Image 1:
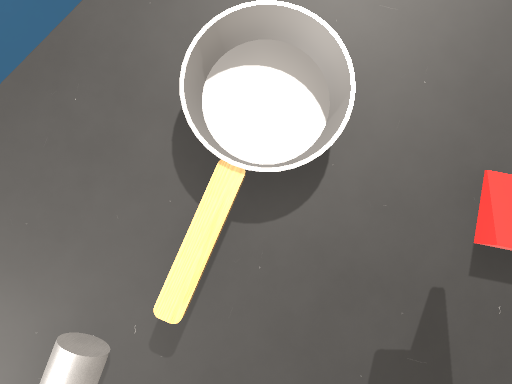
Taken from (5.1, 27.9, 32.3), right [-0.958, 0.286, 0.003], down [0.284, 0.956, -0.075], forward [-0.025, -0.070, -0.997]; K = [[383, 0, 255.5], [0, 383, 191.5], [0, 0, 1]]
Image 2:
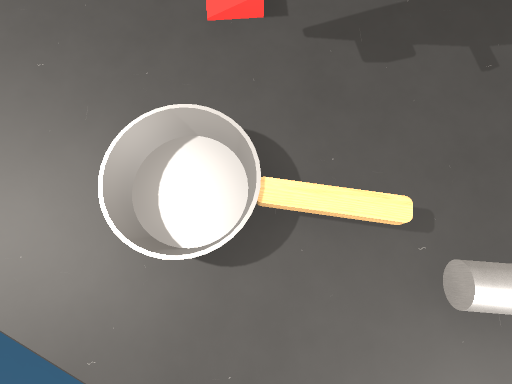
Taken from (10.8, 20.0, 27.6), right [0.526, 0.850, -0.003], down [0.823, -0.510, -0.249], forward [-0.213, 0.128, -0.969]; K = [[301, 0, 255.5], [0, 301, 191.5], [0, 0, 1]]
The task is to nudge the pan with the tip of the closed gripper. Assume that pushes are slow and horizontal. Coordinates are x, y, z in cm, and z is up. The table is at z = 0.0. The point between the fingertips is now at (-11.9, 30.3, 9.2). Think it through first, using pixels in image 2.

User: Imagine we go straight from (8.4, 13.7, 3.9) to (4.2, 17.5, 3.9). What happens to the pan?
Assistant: Center of mass: (198, 187)
Path: (168, 286) to (187, 213)
Looking along the push, its line passes 0.3 cm right of the center of mass.
That leaves almost no lever to turn it.
Answer: It slides along with almost no turn.
